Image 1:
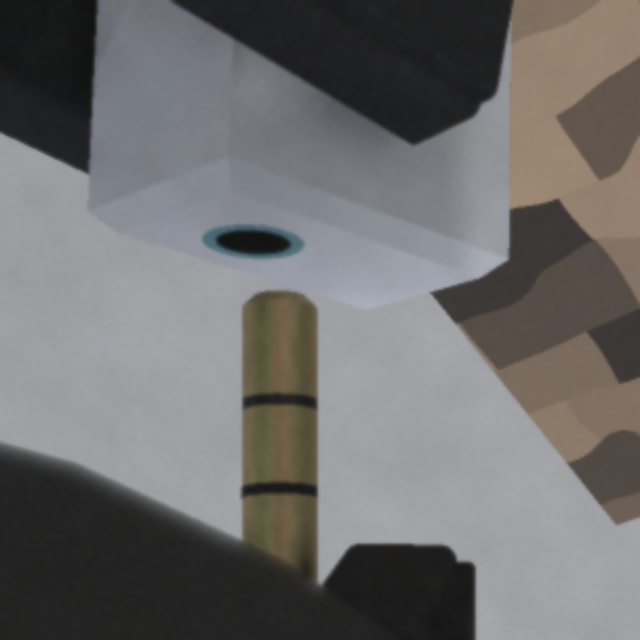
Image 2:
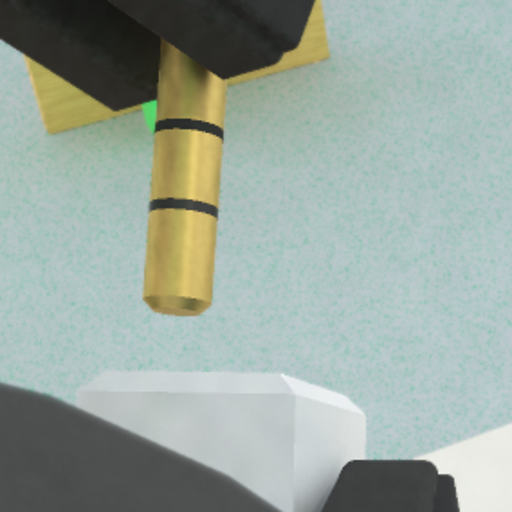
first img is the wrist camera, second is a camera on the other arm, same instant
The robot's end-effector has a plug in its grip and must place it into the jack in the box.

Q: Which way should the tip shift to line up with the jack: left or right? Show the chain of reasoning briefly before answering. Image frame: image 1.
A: Tip at (279, 296), jack at (253, 242)
Gap along the axis ≈ 6.2 mm
Pushed straight in, it lands at (282, 227)
Its miss has a component of 28.1 px right
Scale that way ≈ 11.66 px/mm
Offset = 28.1 / 11.66 = 2.4 mm
Answer: Left
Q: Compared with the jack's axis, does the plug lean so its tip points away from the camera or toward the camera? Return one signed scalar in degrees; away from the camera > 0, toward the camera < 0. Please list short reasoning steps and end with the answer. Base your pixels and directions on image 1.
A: Tip at (279, 296)
20 mm back along its center line: (280, 528)
If it were straight, that would be at (272, 526)
The difference has a component of 2.4 px away from the camera
At about 2.1 px/mm, that's 2.4 / 2.1 = 1.1 mm
Its tail end leans asin(1.1 / 20) = 3° that way, so its tip points toward the camera
Answer: -3
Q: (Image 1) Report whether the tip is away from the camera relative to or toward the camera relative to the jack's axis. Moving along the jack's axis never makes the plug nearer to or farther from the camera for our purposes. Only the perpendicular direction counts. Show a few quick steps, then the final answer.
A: Image 1: tip at (279, 296), jack at (253, 242)
Image 2: tip at (176, 312), jack at (227, 380)
Let g be the gap along the axis, d the offset away from image 1's camera, and s the offset to the right in image 1
s ≈ 2.4 mm
In image 1 it looks 4.5 mm out along the axis: 0.94 g + 0.33 d = 4.5
In image 2 it looks -4.8 mm across the axis (right is positive): 0.92 d - 0.4 s = -4.8
Solving: g = 6.3 mm, d = -4.2 mm
Answer: Toward
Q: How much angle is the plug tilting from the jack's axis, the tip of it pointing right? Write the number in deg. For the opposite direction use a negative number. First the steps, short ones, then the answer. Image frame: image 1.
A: Tip at (279, 296)
20 mm back along its center line: (280, 528)
If it were straight, that would be at (272, 526)
The difference has a component of 7.3 px right
At about 12.1 px/mm, that's 7.3 / 12.1 = 0.6 mm
Its tail end leans asin(0.6 / 20) = 2° that way, so its tip points left
Answer: -2
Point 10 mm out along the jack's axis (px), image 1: (249, 351)
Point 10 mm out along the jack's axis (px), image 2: (230, 273)
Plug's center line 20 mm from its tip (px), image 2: (191, 102)
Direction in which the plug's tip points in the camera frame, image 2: [-0.05, 0.99, -0.09]
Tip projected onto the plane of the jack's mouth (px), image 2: (174, 378)
